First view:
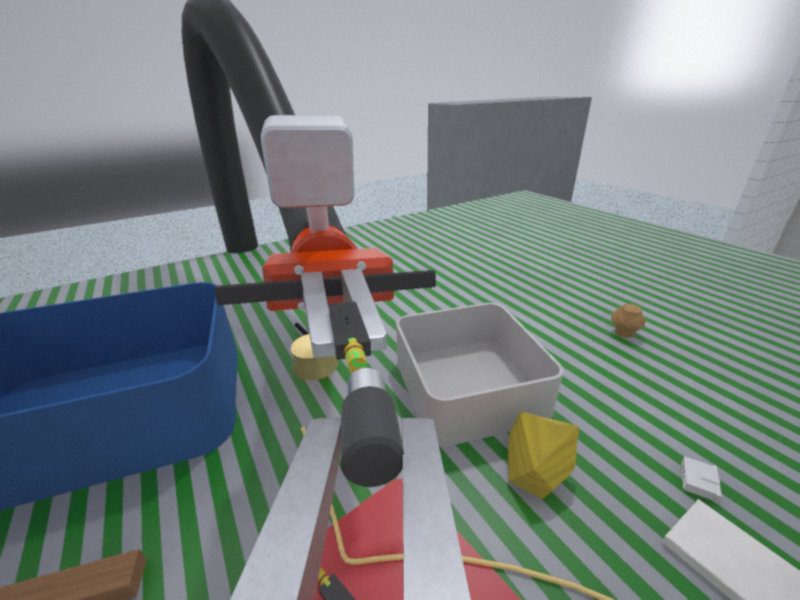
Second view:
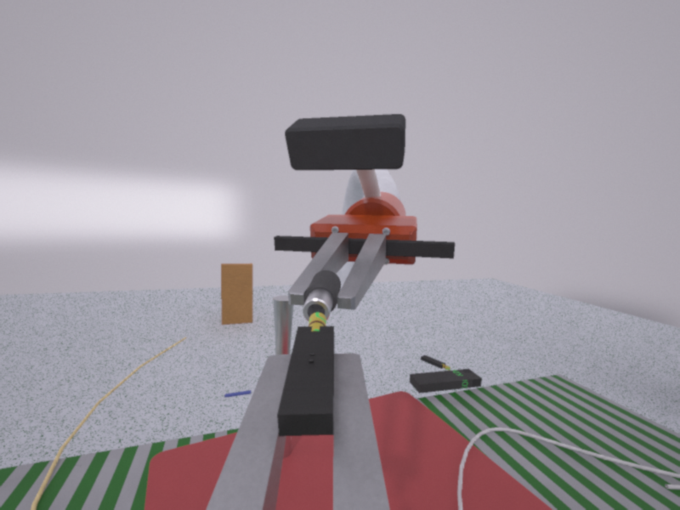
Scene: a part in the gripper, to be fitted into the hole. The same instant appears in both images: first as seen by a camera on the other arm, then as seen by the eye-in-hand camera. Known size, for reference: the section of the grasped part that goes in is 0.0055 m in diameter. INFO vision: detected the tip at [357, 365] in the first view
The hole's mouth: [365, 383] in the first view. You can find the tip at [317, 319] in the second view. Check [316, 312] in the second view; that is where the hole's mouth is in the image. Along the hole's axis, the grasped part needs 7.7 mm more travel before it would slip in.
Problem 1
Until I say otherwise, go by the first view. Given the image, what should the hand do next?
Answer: Swing the part's tail end 6° to the right, pivoting on its tip. Shift the part 2 mm to the right and 1 mm further from the camera. Then slide it straight in.

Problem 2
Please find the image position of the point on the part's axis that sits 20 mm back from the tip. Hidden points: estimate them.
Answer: [349, 335]

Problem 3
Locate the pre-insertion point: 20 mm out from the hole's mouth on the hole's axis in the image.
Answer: [362, 347]

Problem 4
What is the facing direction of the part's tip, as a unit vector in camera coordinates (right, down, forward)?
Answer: [0.24, 0.35, -0.91]

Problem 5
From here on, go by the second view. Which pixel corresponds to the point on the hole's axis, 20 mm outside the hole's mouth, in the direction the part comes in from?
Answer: [305, 342]

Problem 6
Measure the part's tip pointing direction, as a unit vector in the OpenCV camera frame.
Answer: [-0.02, -0.27, 0.96]

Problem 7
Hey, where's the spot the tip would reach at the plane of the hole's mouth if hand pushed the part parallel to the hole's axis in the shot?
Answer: [321, 309]

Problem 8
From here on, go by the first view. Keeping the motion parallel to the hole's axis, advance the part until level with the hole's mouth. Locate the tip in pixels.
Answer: [358, 380]
